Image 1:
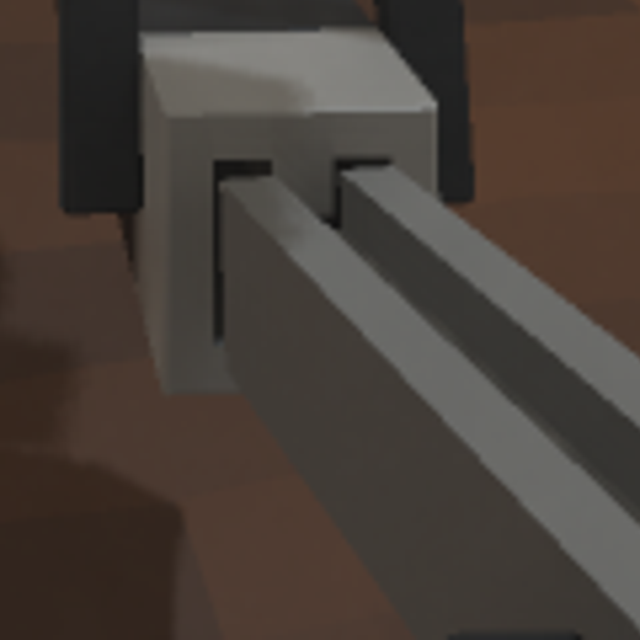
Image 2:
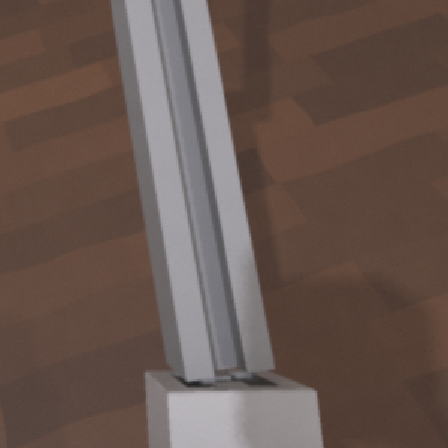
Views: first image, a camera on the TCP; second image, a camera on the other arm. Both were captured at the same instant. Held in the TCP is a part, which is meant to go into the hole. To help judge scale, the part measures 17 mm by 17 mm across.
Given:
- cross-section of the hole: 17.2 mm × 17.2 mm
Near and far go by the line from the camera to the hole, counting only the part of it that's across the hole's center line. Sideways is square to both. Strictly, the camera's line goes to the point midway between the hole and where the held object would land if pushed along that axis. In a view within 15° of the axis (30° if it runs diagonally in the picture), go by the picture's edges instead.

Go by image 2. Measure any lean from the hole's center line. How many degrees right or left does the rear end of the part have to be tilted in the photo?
5° right.

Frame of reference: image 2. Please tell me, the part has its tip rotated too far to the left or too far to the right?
Too far to the right.

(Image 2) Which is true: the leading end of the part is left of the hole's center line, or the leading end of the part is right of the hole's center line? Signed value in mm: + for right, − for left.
-0.5

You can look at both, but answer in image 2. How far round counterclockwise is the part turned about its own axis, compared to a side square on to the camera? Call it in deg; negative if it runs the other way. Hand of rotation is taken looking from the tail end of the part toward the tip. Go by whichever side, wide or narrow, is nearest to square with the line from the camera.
15

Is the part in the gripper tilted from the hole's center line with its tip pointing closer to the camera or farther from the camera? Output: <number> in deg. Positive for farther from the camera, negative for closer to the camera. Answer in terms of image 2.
5

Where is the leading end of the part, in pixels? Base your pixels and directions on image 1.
(310, 266)

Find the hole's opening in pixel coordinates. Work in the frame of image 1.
(302, 250)

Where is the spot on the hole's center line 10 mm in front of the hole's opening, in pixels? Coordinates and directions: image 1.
(321, 290)

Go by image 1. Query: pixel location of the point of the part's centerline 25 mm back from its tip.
(395, 356)

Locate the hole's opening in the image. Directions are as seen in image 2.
(221, 379)

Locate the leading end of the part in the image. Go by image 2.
(217, 366)

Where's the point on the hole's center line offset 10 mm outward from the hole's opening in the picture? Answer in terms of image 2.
(216, 326)

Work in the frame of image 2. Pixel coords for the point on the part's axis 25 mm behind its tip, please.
(196, 240)

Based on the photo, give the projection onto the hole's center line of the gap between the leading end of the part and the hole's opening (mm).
2.4

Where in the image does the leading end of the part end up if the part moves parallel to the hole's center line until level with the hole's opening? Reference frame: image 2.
(218, 378)

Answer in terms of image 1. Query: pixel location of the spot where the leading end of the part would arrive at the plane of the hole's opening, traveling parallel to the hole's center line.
(306, 257)
